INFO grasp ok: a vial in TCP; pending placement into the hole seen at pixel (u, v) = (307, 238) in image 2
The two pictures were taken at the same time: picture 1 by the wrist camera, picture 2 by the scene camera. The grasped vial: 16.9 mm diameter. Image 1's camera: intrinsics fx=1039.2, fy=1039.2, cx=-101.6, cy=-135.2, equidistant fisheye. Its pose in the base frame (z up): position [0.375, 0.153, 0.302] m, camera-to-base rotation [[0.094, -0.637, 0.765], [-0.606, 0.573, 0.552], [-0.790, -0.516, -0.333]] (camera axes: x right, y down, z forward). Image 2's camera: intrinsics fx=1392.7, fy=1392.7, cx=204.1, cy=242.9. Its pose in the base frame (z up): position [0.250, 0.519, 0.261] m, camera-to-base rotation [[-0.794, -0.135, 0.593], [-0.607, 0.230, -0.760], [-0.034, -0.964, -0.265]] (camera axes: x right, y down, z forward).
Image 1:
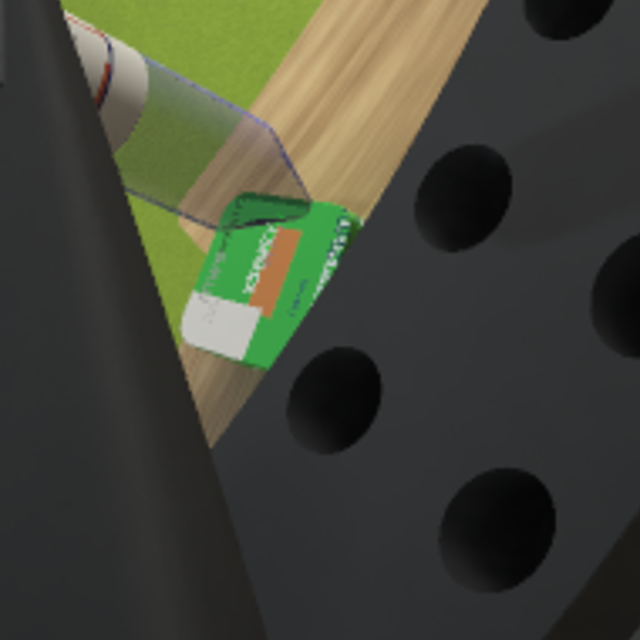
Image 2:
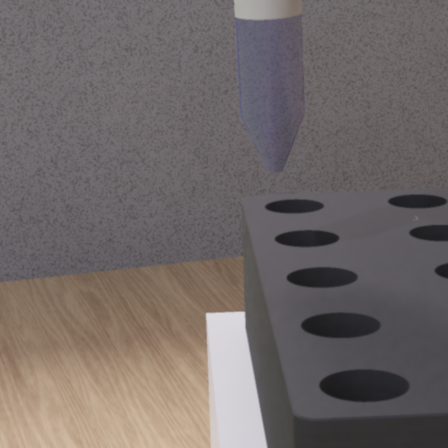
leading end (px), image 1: [300, 206]
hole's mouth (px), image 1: [462, 197]
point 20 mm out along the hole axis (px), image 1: [400, 154]
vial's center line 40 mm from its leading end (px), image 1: [107, 111]
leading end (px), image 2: [275, 170]
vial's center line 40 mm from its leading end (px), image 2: [268, 18]
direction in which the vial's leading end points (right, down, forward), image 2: [0.06, 0.95, 0.31]
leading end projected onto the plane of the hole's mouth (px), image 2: [276, 253]
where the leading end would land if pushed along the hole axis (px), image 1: [377, 249]

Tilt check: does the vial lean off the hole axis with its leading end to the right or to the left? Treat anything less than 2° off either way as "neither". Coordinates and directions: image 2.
neither

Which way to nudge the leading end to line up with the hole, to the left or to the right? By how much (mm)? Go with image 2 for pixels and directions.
right, 8.3 mm

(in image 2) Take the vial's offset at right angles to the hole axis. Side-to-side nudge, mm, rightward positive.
8.3 mm

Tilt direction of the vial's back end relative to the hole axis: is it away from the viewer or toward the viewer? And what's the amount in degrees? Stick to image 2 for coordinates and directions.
toward, 3°

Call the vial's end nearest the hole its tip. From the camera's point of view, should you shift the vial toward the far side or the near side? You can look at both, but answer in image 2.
The far side

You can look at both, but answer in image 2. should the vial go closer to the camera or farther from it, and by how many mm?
farther from the camera, 14.6 mm
